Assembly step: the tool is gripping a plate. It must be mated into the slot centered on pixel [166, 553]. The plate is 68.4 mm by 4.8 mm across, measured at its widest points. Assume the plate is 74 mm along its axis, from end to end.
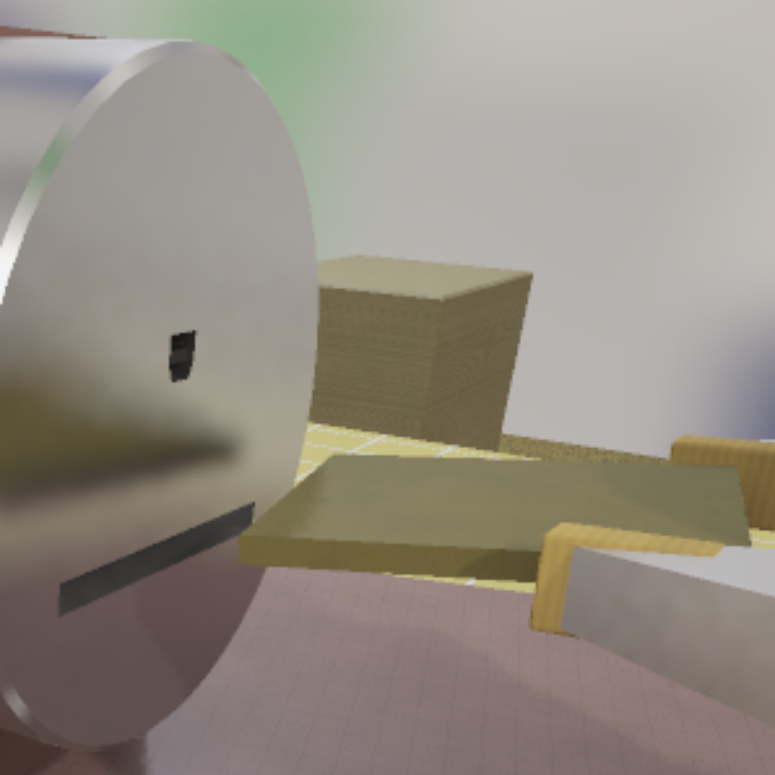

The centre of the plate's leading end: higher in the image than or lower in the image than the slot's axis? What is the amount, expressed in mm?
Higher, 13 mm
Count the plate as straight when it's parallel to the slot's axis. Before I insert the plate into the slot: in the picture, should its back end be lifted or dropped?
Dropped
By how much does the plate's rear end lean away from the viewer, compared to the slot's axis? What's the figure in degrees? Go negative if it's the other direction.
10
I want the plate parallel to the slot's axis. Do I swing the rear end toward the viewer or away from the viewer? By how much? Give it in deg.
Toward, 10°
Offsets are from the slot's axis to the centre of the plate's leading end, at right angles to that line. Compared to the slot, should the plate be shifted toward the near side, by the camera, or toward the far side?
Toward the near side, 10 mm.
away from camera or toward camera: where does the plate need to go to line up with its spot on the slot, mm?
toward camera, 10 mm
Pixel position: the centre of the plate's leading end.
(290, 502)
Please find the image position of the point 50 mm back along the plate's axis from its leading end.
(582, 515)
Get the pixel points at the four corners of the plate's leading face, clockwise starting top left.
(238, 534), (332, 453), (331, 477), (237, 564)
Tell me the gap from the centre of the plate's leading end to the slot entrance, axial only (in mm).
17 mm
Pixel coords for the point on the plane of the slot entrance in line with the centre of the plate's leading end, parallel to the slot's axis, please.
(207, 485)
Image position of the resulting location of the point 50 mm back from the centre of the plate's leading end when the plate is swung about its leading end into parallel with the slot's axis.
(565, 559)
